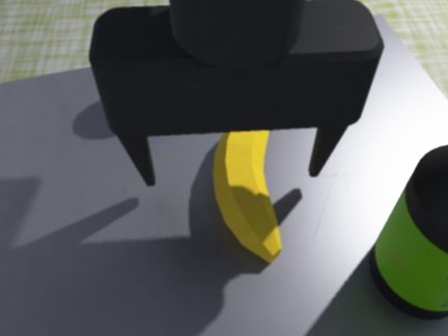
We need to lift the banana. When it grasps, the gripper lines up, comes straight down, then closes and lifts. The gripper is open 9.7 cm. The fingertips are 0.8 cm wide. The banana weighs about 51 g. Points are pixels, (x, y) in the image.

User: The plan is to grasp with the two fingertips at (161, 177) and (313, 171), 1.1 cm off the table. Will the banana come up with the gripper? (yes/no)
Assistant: yes
